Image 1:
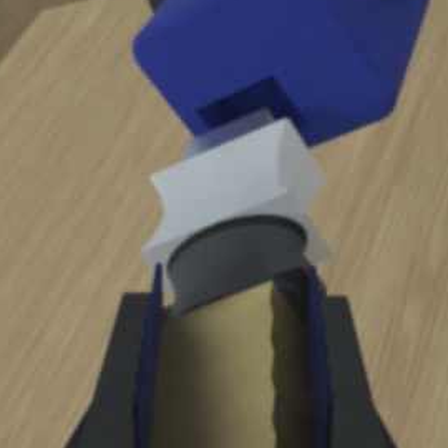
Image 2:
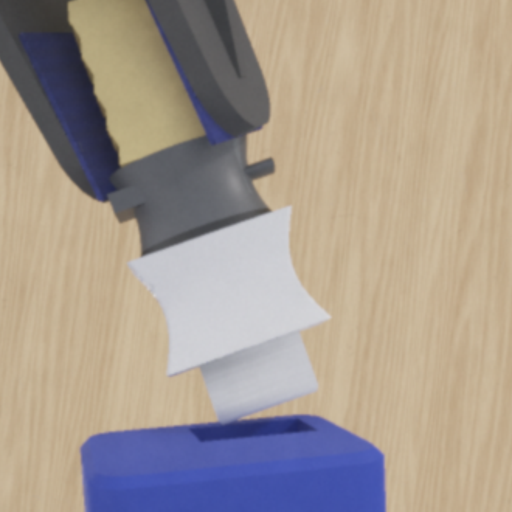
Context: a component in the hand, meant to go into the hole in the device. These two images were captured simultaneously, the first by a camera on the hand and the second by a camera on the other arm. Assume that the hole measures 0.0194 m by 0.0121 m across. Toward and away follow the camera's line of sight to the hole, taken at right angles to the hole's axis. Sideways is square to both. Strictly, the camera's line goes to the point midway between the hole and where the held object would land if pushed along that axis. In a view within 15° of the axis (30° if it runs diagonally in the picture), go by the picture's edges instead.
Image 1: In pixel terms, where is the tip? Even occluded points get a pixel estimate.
[238, 142]
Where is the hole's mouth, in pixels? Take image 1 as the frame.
[250, 117]
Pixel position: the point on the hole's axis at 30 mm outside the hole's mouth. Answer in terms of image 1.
[193, 223]
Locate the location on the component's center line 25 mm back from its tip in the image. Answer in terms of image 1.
[236, 235]
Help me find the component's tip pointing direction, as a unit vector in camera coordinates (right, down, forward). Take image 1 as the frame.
[0.00, -0.54, 0.84]
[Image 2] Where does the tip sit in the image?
[267, 407]
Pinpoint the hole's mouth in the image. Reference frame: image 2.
[251, 429]
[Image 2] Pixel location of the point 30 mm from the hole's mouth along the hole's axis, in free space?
[242, 246]
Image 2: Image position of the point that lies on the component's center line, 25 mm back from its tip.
[218, 267]
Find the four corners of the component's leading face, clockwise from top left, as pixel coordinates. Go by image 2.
[221, 422], [310, 390], [317, 390], [222, 424]
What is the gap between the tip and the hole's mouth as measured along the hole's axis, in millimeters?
3.1
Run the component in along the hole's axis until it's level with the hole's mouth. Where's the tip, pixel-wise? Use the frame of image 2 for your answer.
[268, 425]
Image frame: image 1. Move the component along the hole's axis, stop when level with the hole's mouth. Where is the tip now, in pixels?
[243, 132]
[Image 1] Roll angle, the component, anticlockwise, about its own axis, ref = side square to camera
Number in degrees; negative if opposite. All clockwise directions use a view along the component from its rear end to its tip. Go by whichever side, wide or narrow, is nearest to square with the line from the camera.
29
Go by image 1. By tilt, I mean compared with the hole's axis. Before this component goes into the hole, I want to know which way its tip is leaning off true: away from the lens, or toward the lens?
Away from the lens
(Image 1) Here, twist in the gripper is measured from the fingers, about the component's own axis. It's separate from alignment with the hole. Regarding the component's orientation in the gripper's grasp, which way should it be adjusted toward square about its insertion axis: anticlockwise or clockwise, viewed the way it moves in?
Clockwise
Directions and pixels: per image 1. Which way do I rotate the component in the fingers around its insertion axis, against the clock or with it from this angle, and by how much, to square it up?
With the clock, 29°
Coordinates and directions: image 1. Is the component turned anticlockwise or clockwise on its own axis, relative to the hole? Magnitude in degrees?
9° clockwise
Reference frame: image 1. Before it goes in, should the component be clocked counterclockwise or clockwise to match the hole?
counterclockwise
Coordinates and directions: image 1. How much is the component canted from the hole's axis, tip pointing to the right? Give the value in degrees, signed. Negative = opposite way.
-17
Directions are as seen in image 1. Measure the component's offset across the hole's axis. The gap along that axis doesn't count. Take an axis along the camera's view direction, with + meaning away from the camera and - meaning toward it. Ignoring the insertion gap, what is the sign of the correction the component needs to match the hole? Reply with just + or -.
-
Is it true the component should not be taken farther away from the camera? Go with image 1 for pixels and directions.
Yes
